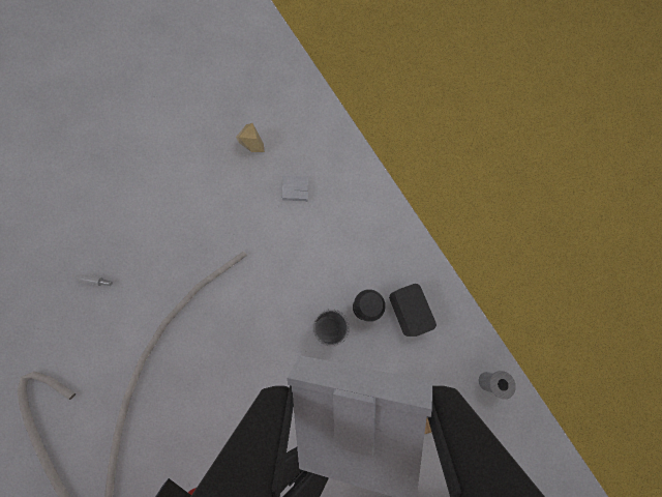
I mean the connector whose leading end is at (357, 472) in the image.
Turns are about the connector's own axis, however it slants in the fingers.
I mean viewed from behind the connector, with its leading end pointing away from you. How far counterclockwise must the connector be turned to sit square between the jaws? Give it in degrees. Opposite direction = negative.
16
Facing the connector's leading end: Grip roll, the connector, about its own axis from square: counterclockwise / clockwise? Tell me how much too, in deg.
16 degrees counterclockwise
